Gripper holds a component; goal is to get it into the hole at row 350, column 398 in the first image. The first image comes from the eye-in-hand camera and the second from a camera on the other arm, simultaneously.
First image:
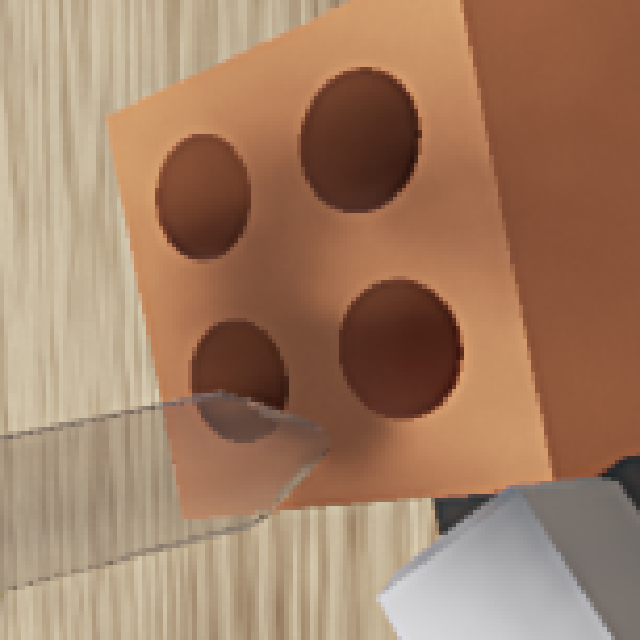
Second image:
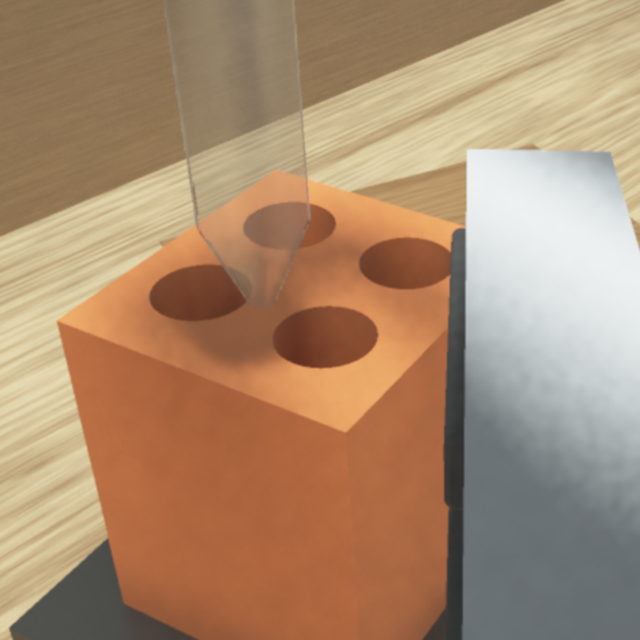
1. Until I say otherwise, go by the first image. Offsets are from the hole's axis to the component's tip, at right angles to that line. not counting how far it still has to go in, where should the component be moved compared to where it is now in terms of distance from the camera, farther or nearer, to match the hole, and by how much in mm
nearer, 4.3 mm
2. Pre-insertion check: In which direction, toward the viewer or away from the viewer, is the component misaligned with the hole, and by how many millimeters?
Away from the viewer, 4.3 mm
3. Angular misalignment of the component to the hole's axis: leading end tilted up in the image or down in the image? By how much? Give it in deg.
0.0°
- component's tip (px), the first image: (316, 440)
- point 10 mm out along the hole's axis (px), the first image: (326, 364)
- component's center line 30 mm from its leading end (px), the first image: (80, 495)
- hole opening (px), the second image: (325, 336)
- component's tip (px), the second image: (262, 301)
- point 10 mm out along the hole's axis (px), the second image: (321, 274)
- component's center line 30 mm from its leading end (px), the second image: (238, 83)
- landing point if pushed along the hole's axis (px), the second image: (268, 355)
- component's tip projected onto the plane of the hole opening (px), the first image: (377, 426)
